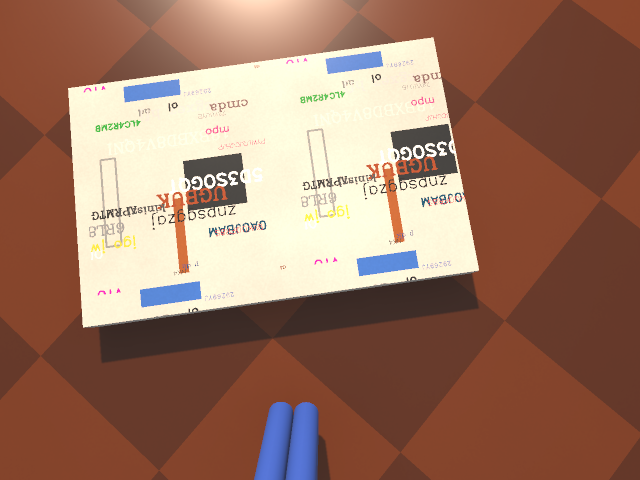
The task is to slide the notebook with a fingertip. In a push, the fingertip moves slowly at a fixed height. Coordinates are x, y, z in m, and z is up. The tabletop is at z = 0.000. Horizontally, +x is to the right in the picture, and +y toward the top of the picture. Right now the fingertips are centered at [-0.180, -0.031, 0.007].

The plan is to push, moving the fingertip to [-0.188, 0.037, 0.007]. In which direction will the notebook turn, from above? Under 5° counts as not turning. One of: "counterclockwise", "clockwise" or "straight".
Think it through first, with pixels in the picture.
The push goes from [293, 431] to [272, 222].
In the picture, it goes mostly up.
The center of mass is at [267, 180].
The push's line passes through the center of mass.
Pushing up, through the center of mass, slides it with almost no turn.
Answer: straight

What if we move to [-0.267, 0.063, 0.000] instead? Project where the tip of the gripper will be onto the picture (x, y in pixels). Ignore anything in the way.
[60, 159]

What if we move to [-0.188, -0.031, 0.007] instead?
[267, 431]
